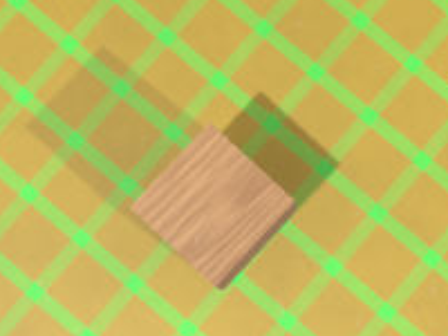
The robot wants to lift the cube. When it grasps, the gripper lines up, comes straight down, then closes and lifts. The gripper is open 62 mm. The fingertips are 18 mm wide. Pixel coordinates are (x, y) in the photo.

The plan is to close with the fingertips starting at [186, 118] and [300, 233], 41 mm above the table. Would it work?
Yes.
